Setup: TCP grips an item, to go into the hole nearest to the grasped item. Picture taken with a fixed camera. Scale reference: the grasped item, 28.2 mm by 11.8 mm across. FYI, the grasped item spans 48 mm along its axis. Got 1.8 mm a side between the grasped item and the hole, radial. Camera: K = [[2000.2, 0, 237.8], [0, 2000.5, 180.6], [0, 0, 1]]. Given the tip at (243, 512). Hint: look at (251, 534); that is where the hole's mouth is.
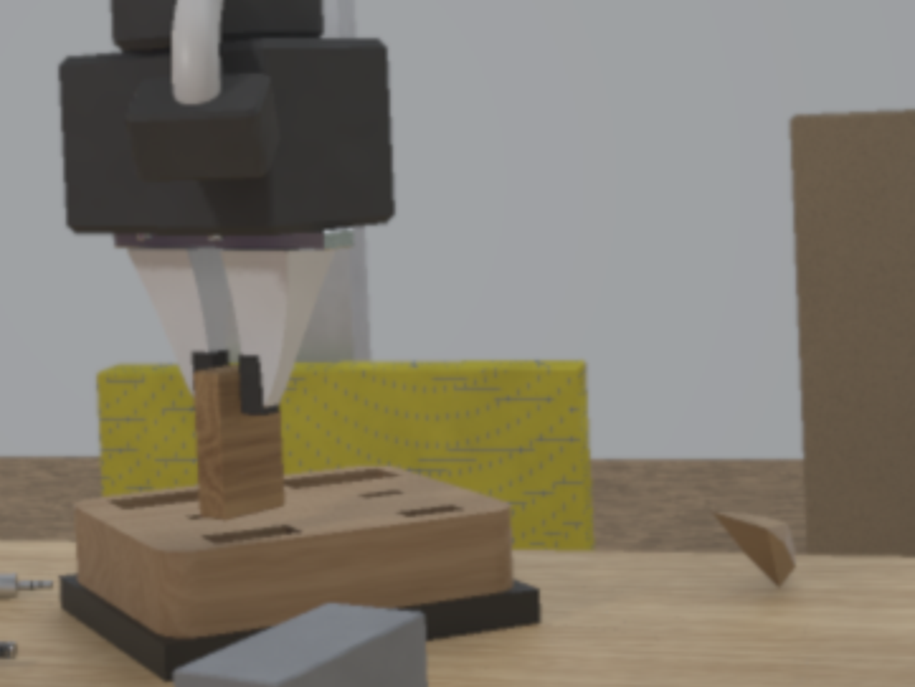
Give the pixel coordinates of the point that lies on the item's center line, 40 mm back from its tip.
(237, 391)
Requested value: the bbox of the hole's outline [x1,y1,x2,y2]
[198, 524, 304, 544]
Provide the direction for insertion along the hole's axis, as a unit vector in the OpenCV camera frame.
[0.05, 1.00, 0.03]
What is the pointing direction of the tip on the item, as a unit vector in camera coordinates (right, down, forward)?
[0.05, 1.00, 0.03]
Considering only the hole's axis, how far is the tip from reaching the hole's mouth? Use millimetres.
7.6 mm
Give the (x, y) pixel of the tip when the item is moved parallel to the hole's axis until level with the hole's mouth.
(244, 534)
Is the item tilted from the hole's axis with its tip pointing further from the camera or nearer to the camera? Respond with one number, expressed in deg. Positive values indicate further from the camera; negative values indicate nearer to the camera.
0
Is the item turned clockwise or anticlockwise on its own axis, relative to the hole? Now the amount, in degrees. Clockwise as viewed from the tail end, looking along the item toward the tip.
anticlockwise, 23°
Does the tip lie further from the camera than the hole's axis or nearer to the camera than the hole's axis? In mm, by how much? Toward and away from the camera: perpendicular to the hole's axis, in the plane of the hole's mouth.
Hard to tell from this view: somewhere between 10.0 mm nearer and 8.0 mm further. A closer look or another angle would help.
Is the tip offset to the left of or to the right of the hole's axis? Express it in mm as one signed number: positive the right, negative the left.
-2.5
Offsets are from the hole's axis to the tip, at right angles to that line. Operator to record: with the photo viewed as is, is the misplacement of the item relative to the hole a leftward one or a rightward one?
Leftward
